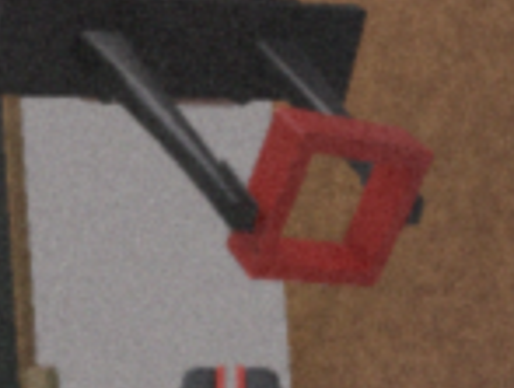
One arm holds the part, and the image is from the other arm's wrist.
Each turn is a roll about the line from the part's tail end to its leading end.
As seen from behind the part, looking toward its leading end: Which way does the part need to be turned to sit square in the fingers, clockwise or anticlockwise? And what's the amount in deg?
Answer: 10° clockwise

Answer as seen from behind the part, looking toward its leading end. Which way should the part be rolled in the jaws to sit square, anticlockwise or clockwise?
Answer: clockwise

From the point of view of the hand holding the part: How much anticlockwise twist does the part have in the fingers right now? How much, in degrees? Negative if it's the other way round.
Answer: 10
